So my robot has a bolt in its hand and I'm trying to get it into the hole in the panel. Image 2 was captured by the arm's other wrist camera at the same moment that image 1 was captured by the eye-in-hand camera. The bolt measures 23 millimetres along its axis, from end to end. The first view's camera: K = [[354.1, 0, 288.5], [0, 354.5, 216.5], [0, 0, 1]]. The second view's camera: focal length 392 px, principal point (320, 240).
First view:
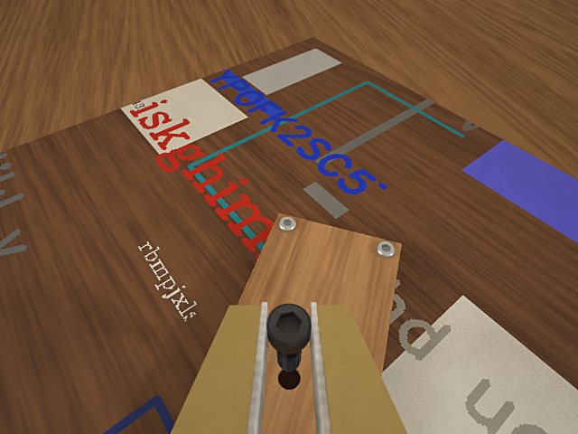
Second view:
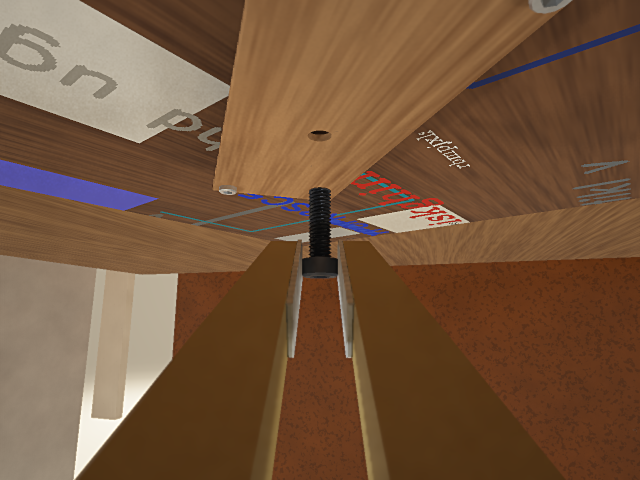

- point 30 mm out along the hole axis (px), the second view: (319, 244)
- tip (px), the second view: (319, 190)
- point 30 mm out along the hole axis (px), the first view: (289, 338)
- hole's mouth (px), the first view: (289, 377)
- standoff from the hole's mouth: 15 mm
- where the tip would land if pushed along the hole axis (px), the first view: (289, 377)
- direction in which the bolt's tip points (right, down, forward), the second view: [0.00, -0.98, 0.19]
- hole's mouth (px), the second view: (319, 136)

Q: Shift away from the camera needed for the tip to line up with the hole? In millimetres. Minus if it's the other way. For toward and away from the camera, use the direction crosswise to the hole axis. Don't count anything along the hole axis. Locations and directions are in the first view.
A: 0

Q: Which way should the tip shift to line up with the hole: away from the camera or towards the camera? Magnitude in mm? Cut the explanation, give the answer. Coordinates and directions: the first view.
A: 0 mm
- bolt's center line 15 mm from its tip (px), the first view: (289, 337)
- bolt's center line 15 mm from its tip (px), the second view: (319, 246)

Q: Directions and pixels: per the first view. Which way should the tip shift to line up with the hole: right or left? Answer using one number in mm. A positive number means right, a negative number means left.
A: 0

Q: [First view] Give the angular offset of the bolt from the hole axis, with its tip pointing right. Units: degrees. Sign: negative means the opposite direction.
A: 0
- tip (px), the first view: (289, 359)
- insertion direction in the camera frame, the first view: [0.00, 0.64, 0.77]
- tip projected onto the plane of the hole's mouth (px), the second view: (319, 136)
